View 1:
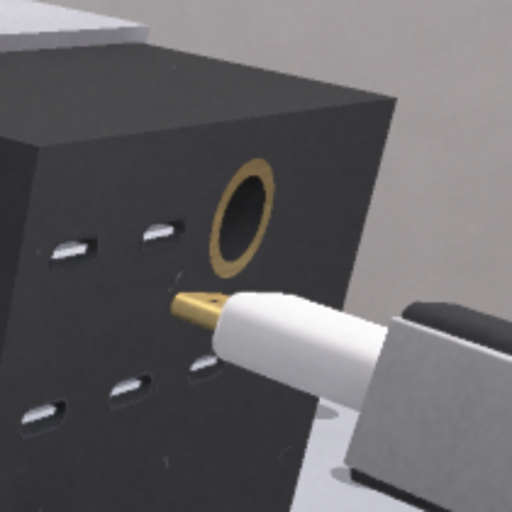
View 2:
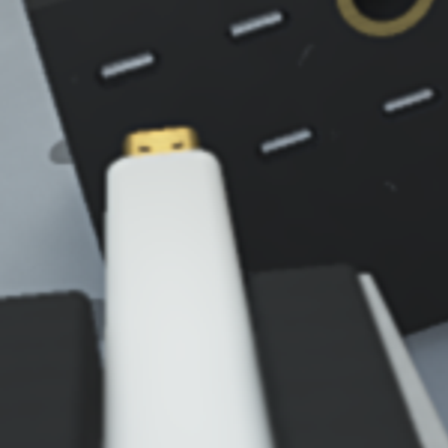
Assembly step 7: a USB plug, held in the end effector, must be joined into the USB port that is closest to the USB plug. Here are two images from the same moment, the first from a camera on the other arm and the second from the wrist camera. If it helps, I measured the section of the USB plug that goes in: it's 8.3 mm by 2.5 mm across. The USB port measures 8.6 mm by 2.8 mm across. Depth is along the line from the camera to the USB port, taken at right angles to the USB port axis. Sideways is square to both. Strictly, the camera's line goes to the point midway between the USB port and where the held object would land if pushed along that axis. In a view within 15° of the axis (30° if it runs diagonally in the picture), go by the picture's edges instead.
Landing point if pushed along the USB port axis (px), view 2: [135, 77]
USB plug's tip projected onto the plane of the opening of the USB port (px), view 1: [74, 267]

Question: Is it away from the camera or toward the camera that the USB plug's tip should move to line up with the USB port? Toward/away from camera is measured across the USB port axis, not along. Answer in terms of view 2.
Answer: Toward
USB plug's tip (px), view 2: [160, 139]
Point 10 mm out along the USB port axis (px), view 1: [158, 278]
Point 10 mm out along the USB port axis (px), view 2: [145, 108]
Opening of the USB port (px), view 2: [128, 68]

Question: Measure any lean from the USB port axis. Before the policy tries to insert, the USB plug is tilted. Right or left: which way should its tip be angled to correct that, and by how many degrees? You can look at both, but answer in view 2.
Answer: Left, 10 degrees

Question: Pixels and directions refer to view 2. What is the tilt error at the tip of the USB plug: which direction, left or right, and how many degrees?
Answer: Right, 10°
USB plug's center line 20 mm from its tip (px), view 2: [172, 272]
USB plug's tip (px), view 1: [196, 304]
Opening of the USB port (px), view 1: [74, 254]

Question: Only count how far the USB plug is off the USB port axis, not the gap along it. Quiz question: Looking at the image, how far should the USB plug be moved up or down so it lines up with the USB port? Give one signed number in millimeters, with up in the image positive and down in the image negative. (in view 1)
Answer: +1.3 mm

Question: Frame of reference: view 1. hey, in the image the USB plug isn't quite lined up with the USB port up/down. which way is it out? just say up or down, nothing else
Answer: down
